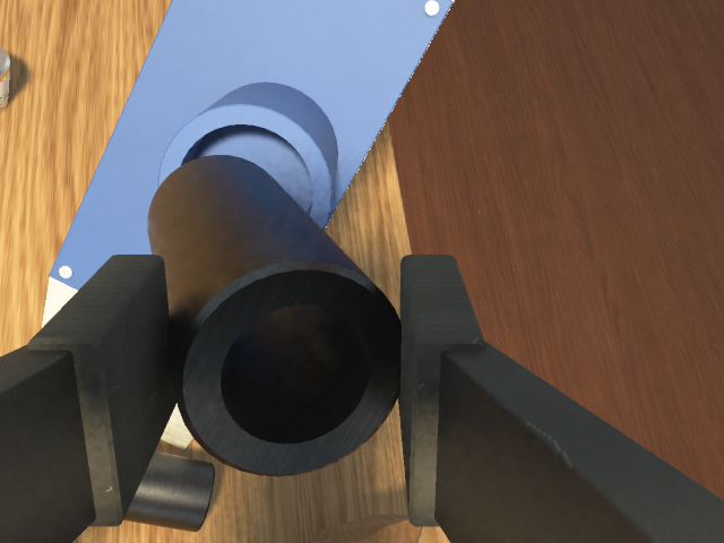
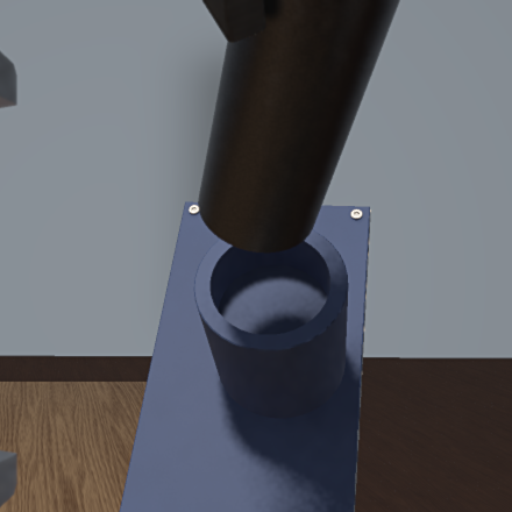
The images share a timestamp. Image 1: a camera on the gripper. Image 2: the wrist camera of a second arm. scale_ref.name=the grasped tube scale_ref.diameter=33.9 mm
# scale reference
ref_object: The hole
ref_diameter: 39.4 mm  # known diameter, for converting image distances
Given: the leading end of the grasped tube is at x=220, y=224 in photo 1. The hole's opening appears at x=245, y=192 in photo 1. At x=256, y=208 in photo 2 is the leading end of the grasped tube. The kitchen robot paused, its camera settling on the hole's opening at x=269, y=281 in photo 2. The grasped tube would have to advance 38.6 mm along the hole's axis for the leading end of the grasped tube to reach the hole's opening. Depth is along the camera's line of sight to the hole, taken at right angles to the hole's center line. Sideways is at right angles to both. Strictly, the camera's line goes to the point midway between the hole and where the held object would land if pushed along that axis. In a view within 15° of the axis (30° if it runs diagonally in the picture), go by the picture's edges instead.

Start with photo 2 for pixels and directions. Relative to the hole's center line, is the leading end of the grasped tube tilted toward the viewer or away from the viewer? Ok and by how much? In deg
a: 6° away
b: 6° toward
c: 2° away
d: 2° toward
b
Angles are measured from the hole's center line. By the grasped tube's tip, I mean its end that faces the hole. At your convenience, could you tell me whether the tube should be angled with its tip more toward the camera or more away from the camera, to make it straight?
Away
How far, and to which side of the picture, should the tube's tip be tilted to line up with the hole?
17° to the right
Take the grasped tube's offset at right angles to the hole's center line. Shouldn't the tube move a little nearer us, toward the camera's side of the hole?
Yes
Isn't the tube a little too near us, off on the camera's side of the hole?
No
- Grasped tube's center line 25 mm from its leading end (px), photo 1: x=236, y=255
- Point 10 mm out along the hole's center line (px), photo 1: x=239, y=201
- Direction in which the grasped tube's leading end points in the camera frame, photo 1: [-0.30, -0.31, 0.90]
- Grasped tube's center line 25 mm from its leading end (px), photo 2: x=275, y=141
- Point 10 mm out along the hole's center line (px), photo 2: x=266, y=265
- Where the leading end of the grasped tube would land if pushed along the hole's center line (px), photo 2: x=266, y=278
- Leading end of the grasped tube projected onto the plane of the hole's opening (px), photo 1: x=244, y=187
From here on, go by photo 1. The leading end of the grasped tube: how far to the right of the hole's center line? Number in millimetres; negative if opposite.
-1.1
